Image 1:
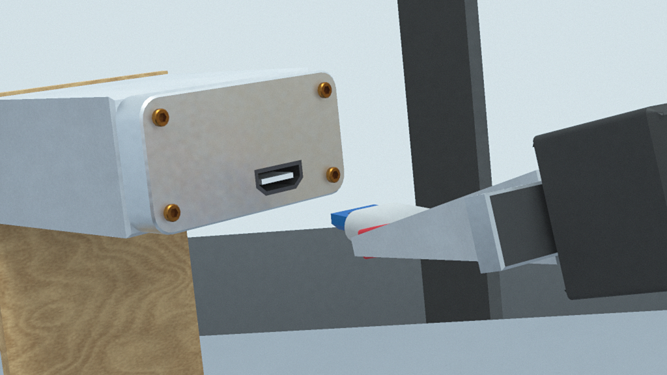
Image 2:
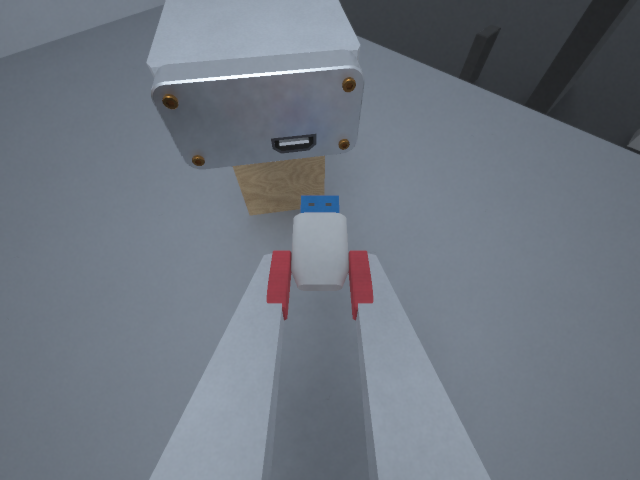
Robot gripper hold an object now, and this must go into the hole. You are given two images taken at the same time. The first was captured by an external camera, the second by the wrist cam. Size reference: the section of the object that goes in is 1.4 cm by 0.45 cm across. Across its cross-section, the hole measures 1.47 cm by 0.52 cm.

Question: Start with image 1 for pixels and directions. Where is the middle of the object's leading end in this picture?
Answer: [352, 217]
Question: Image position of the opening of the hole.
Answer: [279, 178]
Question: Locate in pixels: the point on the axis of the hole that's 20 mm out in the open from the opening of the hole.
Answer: [332, 181]
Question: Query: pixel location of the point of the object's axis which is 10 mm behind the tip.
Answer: [376, 222]
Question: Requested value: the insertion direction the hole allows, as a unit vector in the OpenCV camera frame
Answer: [-0.70, -0.04, 0.71]
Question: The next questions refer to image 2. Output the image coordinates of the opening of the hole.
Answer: [294, 144]
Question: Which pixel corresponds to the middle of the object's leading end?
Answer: [320, 198]
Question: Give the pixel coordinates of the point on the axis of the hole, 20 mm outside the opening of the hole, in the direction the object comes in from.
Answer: [301, 182]
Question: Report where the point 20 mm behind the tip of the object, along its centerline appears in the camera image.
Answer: [320, 245]
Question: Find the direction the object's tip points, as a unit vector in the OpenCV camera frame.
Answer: [0.00, -0.87, 0.50]
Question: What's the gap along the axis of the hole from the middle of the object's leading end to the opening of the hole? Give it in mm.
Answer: 19 mm
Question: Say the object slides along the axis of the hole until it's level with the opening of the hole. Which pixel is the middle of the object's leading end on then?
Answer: [312, 163]
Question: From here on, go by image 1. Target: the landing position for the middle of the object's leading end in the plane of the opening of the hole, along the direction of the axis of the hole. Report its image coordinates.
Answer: [302, 213]
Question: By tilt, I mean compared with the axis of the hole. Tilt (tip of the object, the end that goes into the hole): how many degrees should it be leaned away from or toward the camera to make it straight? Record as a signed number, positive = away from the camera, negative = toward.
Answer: -8°
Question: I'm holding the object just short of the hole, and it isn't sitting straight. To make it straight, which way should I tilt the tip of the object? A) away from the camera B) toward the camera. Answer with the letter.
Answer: B
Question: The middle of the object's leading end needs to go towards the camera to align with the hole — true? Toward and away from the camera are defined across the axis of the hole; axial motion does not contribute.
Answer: Yes
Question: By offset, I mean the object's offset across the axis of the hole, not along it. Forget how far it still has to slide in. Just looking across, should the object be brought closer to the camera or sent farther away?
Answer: closer
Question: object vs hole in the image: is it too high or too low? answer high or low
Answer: low
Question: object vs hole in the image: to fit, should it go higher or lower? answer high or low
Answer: high
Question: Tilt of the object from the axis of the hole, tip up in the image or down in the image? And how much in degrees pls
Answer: 4° up
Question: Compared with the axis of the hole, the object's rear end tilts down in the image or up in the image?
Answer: Down
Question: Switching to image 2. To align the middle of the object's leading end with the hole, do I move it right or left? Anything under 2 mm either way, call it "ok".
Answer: Left
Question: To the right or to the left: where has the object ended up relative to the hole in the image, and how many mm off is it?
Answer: To the right, 6 mm
